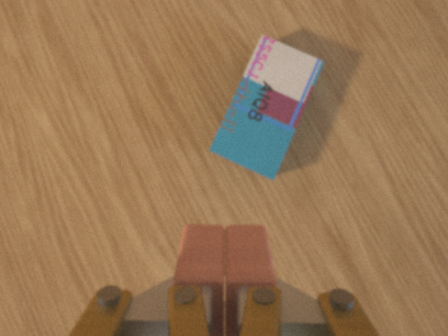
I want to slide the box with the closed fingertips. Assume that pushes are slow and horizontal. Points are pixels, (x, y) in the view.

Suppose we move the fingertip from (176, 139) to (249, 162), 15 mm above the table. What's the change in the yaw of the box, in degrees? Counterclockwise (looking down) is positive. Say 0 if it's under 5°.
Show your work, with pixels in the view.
In the view, it goes mostly right.
The center of mass is at (265, 108).
The push's line passes below the center of mass.
Pushing right, below the center of mass, turns it counterclockwise.
Answer: 39
